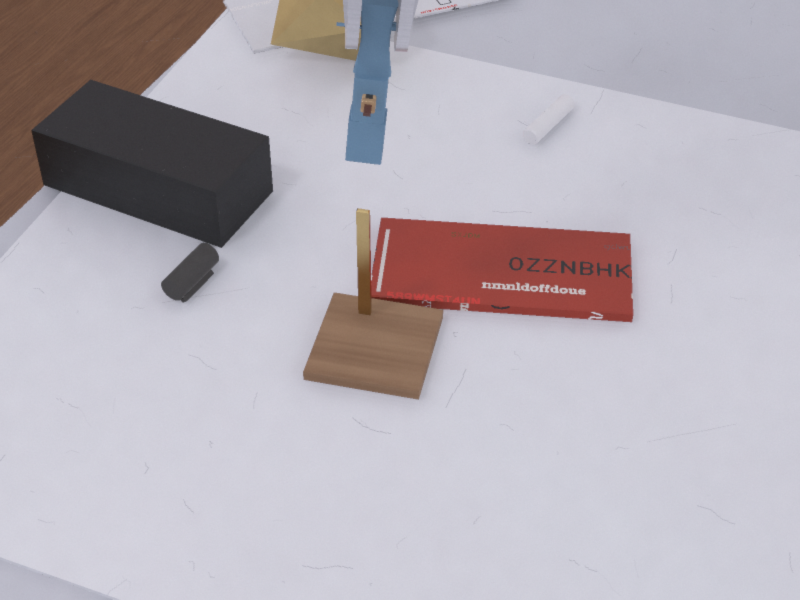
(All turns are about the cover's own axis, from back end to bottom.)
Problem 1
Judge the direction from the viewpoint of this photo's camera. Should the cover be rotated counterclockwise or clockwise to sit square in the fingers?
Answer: counterclockwise
